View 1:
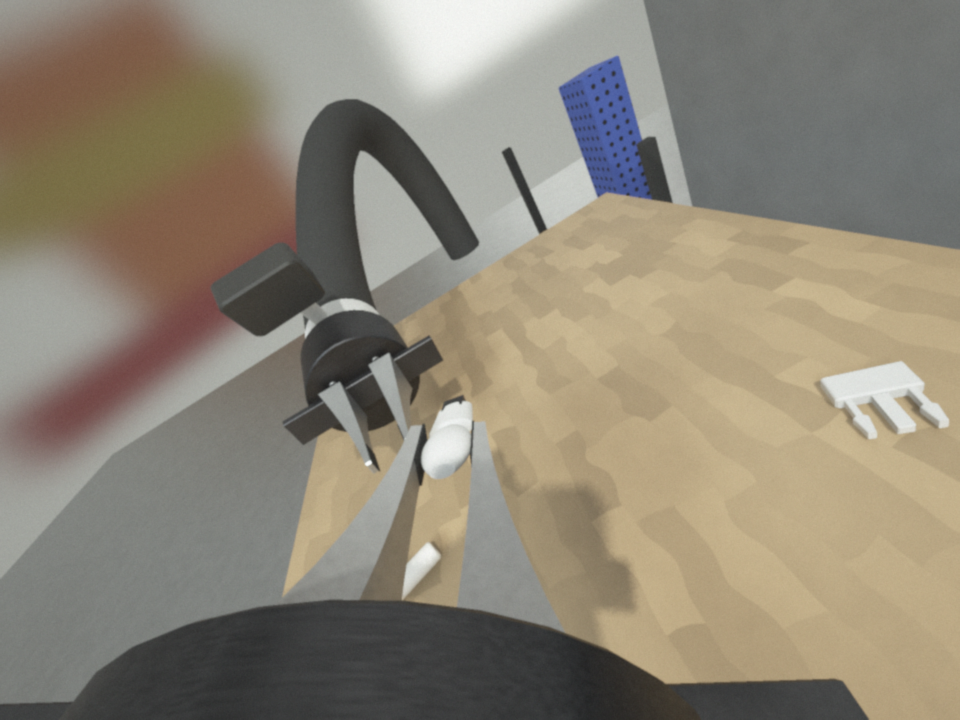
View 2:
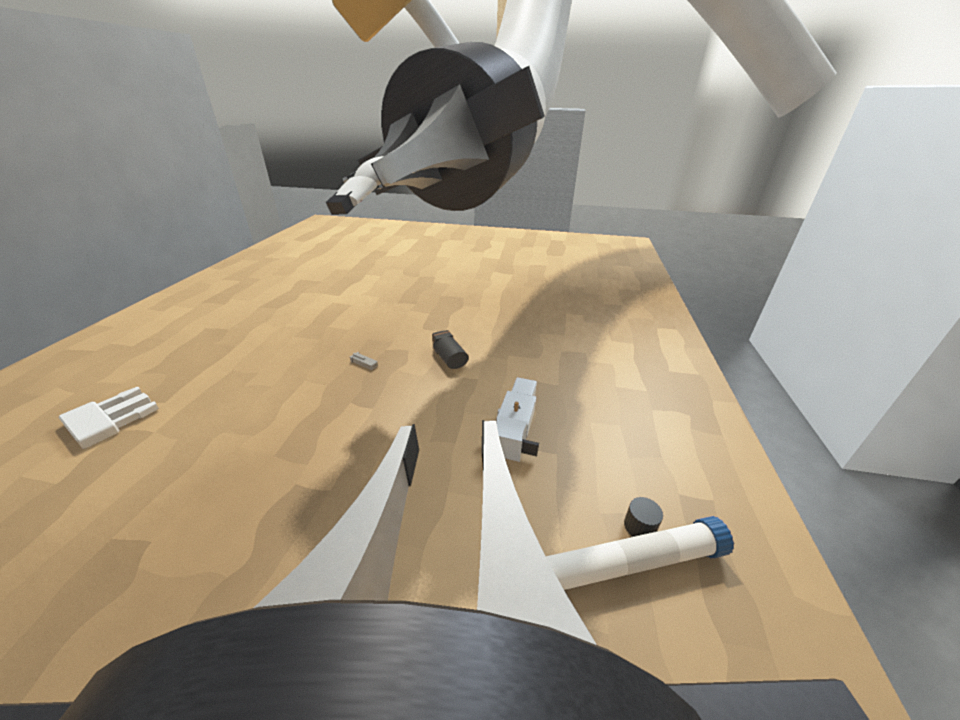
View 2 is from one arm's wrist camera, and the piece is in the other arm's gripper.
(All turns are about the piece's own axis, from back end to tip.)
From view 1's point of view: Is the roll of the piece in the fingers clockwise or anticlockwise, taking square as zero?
Anticlockwise

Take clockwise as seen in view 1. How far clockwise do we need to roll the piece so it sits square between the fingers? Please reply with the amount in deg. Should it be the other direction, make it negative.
18

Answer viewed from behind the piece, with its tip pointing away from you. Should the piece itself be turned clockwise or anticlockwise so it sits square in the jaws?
Clockwise

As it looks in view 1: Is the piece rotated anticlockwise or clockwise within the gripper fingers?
Anticlockwise

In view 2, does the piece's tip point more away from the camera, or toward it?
Toward
